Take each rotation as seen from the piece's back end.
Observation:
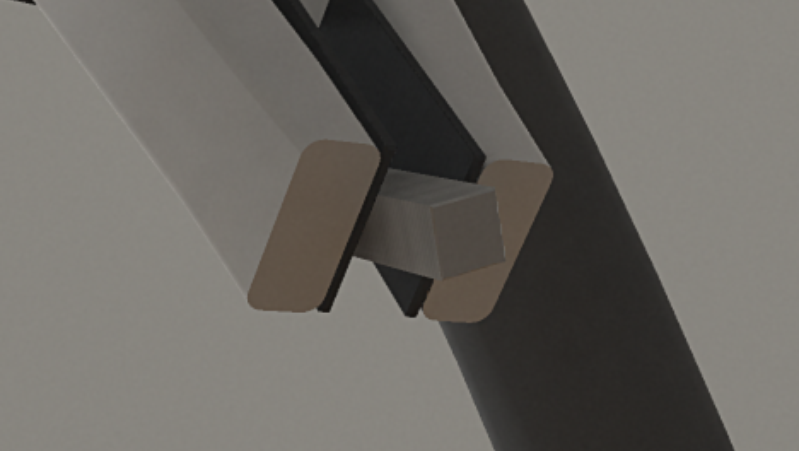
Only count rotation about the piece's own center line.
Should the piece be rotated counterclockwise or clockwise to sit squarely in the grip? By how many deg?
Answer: 19° counterclockwise

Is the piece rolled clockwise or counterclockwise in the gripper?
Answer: clockwise
